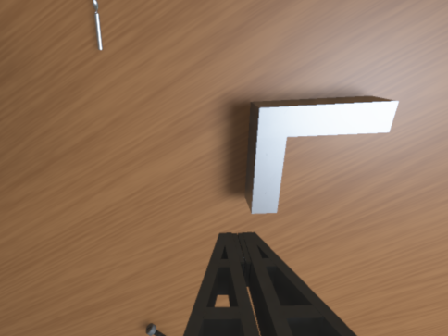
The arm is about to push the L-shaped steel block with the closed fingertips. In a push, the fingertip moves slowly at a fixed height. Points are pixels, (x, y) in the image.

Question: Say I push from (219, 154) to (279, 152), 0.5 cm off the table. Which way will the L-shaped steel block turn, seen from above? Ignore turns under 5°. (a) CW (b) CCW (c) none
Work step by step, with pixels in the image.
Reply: In the image, it goes mostly right.
The center of mass is at (293, 139). Projected to the push's height, it's at (288, 136).
The push's line passes below the center of mass.
Pushing right, below the center of mass, turns it counterclockwise.
Answer: b
